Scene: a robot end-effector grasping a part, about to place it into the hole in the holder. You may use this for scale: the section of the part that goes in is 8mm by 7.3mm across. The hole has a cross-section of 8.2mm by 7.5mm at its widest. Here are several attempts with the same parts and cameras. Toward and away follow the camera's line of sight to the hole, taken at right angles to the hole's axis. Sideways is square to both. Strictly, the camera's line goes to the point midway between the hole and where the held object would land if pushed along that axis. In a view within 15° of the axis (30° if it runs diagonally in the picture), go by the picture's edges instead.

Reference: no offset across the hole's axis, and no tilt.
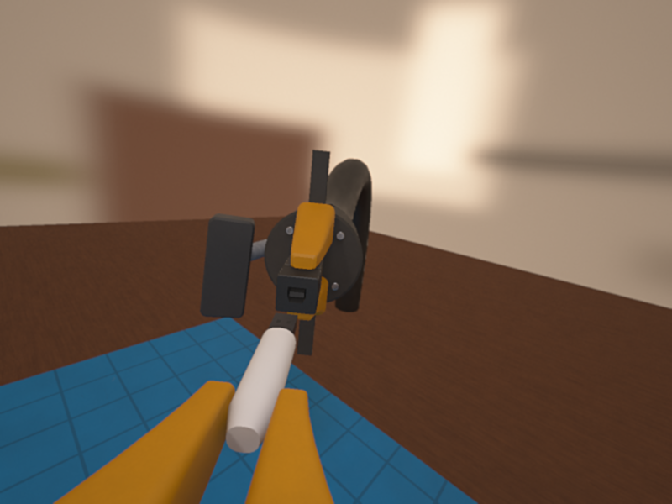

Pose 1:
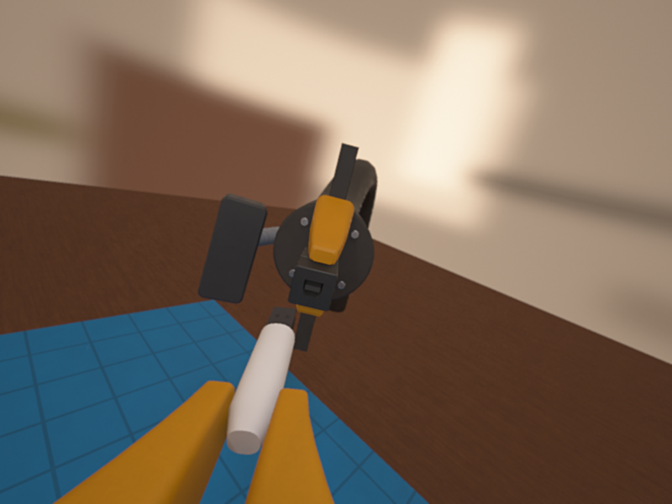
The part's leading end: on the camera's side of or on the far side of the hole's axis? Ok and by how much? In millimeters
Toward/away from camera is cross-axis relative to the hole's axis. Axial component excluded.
4 mm to the far side
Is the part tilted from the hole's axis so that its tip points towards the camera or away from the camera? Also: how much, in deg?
4 degrees towards
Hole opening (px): (312,289)
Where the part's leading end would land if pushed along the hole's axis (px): (294,292)

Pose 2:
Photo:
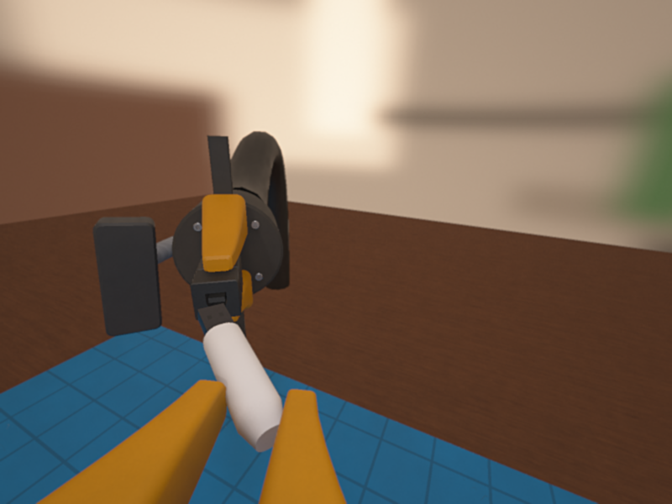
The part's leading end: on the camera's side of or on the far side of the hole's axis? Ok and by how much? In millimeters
9 mm to the camera's side
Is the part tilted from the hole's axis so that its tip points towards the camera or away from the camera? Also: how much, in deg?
0 degrees
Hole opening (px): (216,300)
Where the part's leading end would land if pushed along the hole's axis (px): (218,281)

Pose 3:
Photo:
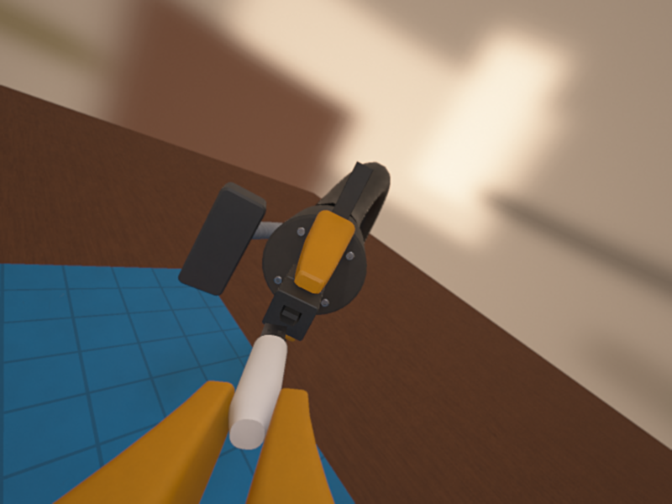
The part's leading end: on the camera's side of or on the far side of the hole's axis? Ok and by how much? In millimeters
2 mm to the far side
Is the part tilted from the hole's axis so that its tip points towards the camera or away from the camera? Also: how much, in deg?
12 degrees away
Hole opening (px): (289,316)
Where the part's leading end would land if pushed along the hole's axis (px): (282,317)

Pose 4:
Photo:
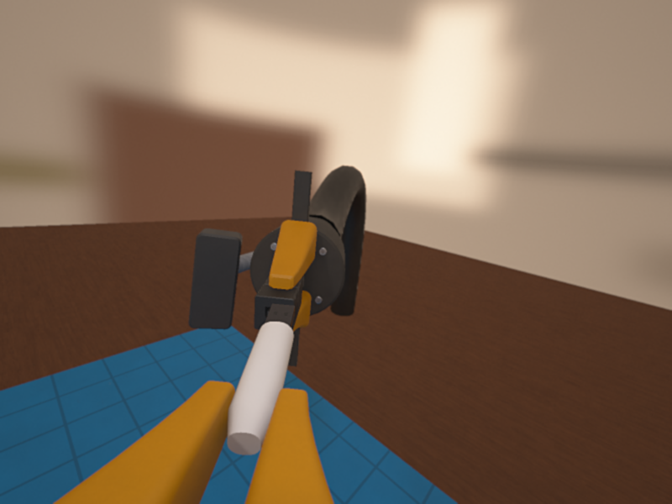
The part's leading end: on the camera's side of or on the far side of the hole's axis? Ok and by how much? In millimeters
19 mm to the camera's side
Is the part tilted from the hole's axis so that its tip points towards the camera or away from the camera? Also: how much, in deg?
5 degrees towards
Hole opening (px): (273,314)
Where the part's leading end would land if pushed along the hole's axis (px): (295,283)

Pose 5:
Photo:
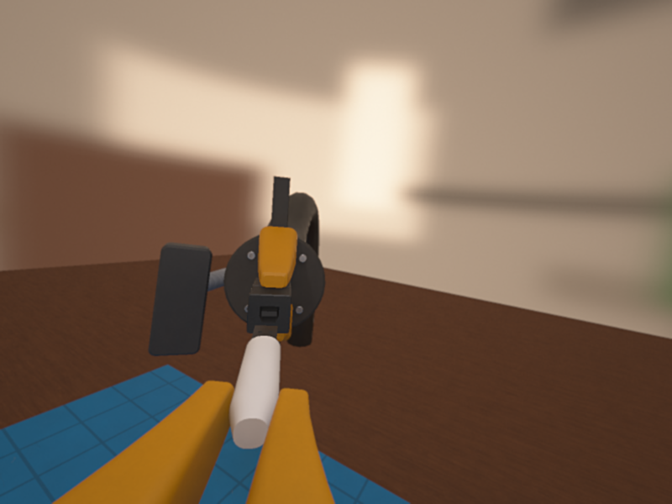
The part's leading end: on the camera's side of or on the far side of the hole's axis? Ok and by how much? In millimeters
0 mm
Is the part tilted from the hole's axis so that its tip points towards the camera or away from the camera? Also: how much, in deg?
0 degrees
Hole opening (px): (269,314)
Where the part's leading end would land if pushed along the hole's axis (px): (268,314)

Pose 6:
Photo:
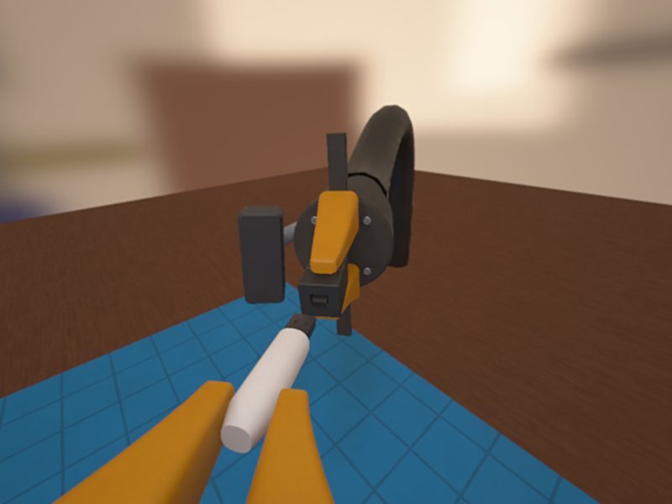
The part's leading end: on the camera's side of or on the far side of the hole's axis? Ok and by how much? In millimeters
7 mm to the camera's side
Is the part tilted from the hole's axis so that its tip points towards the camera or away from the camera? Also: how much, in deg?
9 degrees away
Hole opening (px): (319,301)
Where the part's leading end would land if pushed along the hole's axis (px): (318,287)

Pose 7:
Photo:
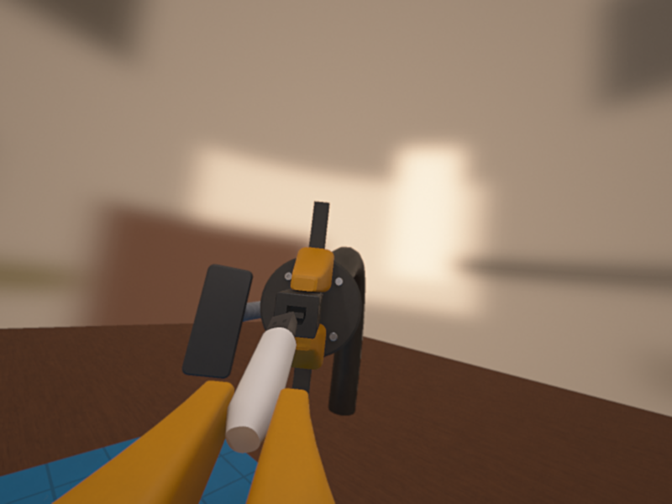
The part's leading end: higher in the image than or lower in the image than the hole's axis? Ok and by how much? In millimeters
0 mm
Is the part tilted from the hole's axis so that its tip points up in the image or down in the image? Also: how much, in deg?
21 degrees up
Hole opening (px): (295,315)
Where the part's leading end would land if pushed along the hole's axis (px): (292,316)
